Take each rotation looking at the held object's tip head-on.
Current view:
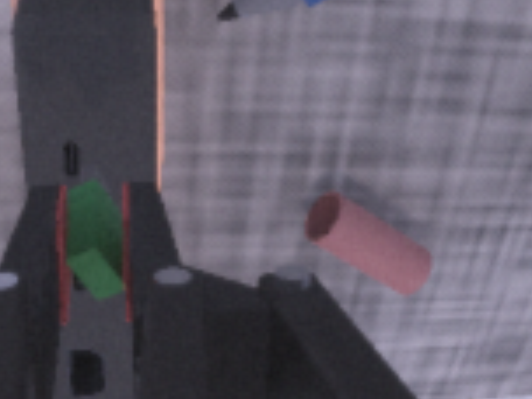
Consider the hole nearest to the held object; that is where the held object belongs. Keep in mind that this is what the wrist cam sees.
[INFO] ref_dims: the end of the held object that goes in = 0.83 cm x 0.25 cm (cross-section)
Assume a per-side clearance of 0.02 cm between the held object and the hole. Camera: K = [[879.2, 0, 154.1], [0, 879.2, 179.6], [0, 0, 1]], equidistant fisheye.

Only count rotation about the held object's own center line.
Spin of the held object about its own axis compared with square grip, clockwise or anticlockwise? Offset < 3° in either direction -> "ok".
Clockwise

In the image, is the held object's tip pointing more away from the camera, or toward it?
Away

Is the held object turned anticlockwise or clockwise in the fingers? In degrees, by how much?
Clockwise, 28°
